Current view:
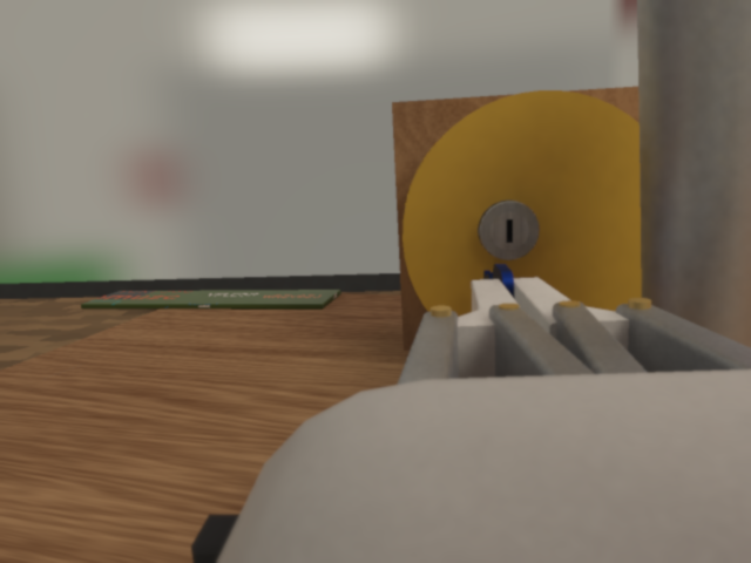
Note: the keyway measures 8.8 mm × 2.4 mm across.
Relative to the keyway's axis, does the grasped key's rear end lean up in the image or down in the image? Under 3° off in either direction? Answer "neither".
neither
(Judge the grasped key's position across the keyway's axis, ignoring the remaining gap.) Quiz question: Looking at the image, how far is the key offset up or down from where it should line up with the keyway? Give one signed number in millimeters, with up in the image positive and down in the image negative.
-16.5 mm
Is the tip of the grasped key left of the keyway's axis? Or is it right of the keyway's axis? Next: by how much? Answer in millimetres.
8.7 mm left
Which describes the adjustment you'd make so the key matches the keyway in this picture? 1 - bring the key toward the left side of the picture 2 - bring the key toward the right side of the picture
2
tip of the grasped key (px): (486, 275)
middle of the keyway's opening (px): (509, 231)
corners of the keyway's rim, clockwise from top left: (506, 219), (512, 219), (513, 242), (506, 242)
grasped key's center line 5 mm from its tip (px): (488, 278)
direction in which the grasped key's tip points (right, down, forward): [0.06, -0.20, 0.98]
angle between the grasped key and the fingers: 0°
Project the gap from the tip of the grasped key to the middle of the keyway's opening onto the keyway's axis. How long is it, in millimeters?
Unclear from nearly end-on: about 0 to 16 mm. A side view would help.
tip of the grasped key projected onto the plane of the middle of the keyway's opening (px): (484, 273)
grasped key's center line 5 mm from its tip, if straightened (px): (488, 278)
